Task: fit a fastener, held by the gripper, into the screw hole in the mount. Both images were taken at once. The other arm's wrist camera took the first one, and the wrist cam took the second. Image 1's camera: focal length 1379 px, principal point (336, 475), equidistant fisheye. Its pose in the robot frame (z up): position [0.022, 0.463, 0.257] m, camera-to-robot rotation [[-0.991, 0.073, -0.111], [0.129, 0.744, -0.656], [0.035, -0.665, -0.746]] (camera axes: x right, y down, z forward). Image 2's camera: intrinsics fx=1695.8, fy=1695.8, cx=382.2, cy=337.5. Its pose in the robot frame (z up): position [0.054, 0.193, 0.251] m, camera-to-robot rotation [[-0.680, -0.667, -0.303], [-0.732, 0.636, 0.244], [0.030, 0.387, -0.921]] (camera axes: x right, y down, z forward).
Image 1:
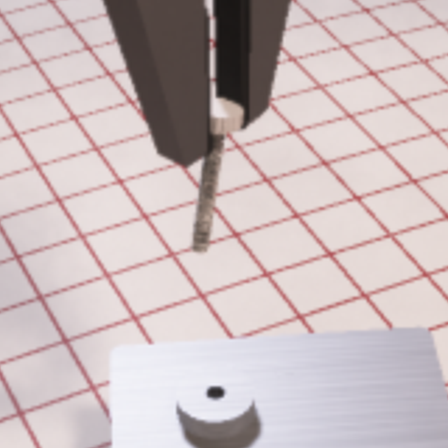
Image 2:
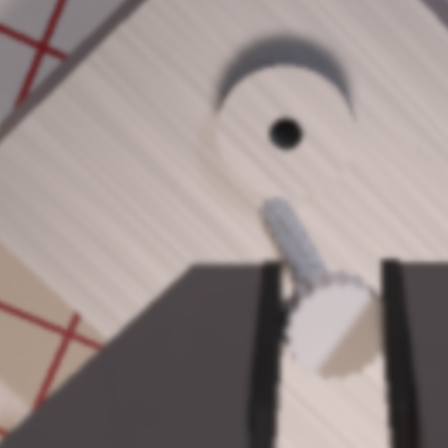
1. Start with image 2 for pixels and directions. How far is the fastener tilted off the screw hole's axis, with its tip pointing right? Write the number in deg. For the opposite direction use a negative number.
-12

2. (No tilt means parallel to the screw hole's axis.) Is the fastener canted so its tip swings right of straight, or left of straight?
Left

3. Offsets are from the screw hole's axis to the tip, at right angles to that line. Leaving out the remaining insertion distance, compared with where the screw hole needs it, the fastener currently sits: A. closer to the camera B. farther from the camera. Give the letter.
A

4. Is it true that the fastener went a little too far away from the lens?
No

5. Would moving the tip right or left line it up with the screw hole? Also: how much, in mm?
right, 0.4 mm
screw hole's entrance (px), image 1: (215, 392)
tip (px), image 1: (199, 248)
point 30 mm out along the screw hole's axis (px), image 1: (211, 292)
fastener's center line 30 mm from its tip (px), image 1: (217, 119)
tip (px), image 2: (275, 213)
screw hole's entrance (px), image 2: (285, 134)
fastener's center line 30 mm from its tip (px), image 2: (332, 321)
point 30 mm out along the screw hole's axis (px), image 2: (279, 206)
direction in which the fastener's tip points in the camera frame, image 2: [-0.23, -0.40, 0.89]
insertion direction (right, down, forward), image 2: [-0.03, -0.39, 0.92]
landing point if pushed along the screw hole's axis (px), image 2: (284, 113)
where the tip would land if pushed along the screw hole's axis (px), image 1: (205, 387)

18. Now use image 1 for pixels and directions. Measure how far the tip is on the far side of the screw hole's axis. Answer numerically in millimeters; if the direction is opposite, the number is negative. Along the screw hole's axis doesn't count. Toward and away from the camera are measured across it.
1.7

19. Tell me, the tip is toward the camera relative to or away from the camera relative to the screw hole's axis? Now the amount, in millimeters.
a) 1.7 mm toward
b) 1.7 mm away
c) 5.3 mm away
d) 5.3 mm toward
b
